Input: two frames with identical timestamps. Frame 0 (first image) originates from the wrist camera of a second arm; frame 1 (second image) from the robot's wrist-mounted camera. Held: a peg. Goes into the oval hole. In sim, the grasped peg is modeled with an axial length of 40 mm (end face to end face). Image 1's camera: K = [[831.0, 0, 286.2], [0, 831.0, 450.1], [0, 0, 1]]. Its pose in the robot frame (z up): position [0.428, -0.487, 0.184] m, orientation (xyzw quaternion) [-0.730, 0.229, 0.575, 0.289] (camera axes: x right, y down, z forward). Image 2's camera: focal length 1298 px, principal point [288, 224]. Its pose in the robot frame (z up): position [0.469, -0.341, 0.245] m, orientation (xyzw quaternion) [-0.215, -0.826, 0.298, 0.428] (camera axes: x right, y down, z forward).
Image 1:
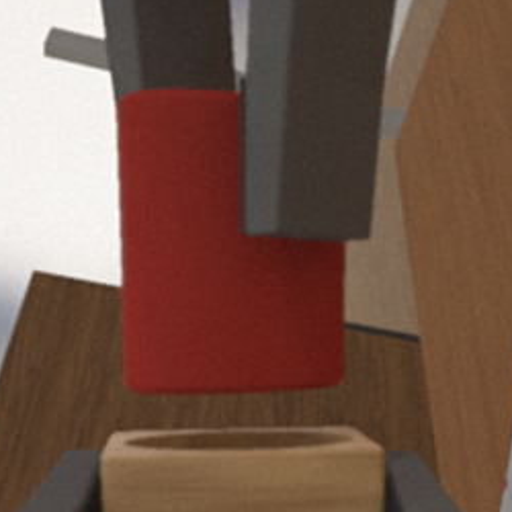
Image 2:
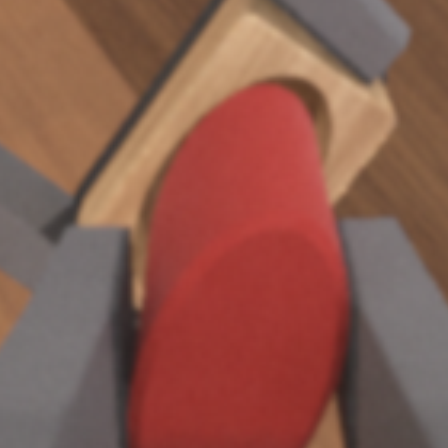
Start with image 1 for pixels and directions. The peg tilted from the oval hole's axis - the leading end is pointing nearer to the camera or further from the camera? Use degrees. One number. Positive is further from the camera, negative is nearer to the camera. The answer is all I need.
0
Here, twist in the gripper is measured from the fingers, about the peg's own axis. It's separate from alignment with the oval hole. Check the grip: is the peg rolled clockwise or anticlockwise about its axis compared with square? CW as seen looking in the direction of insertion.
clockwise
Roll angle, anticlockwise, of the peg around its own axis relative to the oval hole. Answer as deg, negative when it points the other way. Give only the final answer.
+17
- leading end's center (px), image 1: [239, 388]
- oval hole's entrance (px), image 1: [240, 440]
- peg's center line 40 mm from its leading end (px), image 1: [236, 109]
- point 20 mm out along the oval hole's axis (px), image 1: [238, 307]
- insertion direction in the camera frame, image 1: [0.00, 0.99, 0.17]
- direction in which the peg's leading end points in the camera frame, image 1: [0.00, 0.99, 0.17]
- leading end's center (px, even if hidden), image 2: [231, 216]
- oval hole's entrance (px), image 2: [230, 192]
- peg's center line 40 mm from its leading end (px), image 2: [236, 384]
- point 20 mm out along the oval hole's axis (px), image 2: [232, 258]
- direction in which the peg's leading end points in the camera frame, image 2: [-0.05, -0.39, 0.92]
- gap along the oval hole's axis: 7.9 mm
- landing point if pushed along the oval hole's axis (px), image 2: [230, 192]
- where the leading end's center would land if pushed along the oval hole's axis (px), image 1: [240, 440]
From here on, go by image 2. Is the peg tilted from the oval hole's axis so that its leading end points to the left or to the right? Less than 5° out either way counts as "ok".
ok
